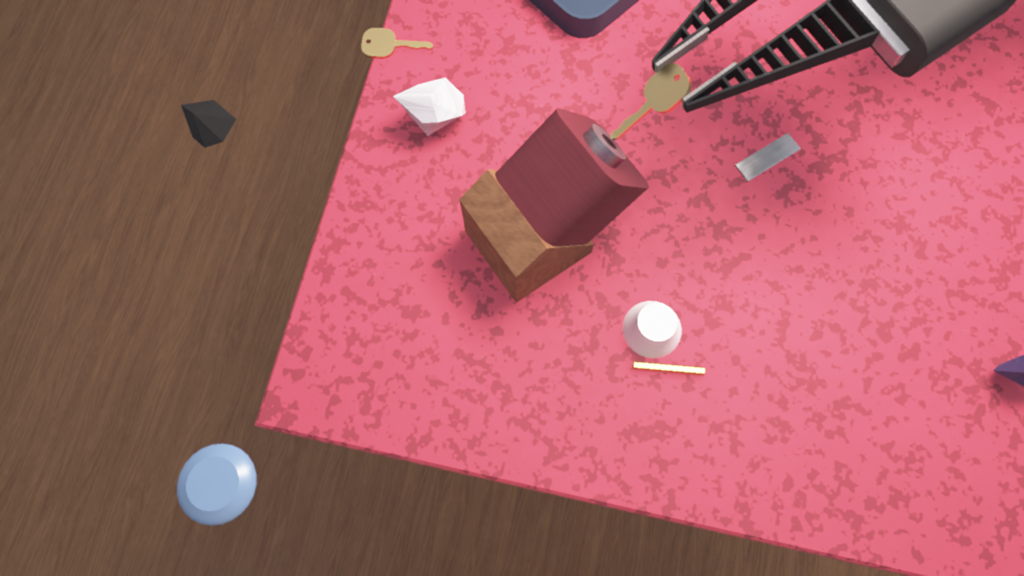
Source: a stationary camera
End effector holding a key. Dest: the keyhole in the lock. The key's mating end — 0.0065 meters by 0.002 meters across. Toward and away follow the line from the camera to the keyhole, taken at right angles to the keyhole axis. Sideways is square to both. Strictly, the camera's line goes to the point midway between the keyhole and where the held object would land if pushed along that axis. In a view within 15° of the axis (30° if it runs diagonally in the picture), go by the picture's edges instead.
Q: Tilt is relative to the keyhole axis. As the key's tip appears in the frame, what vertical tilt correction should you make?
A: Tip tilted down
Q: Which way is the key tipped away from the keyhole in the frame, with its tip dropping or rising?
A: rising
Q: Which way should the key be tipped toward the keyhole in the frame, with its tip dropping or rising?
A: dropping
